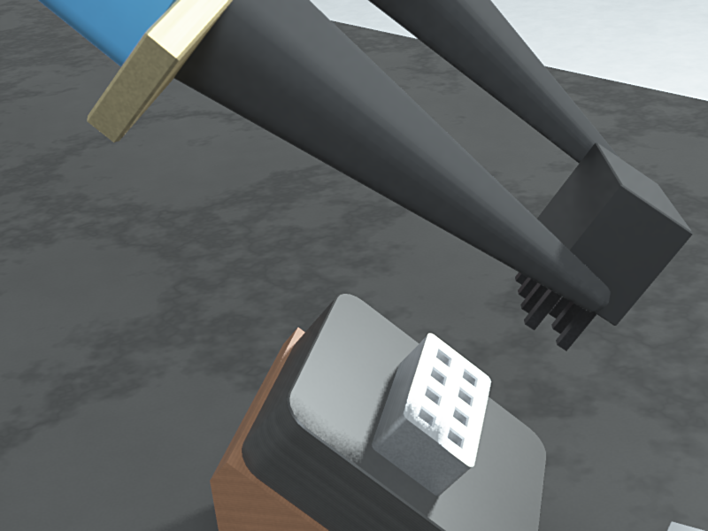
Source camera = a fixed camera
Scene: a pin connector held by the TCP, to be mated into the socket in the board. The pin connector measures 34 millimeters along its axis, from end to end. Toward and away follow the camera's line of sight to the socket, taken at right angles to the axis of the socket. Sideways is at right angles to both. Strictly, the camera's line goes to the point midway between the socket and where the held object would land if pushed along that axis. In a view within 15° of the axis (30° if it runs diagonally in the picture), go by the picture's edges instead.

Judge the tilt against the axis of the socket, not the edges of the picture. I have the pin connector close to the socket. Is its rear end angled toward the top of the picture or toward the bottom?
Top

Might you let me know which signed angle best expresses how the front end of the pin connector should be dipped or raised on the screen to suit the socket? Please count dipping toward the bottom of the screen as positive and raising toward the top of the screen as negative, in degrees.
-7.3°

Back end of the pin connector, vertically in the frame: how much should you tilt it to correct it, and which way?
7.3°, down

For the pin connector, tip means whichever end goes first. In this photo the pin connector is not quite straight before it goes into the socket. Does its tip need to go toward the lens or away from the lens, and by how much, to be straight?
Away from the lens, 9.2°

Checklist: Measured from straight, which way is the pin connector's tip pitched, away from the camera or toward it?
The tip is pitched 9.2° toward the camera.

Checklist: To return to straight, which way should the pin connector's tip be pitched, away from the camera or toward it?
The tip should be pitched 9.2° away from the camera.
